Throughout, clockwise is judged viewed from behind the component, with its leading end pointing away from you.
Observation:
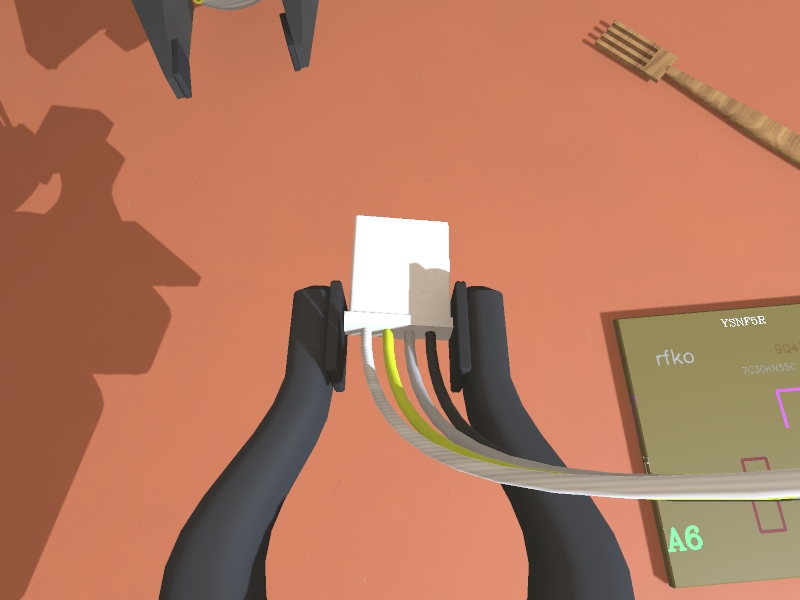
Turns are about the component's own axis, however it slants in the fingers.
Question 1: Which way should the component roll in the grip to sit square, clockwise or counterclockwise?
Counterclockwise
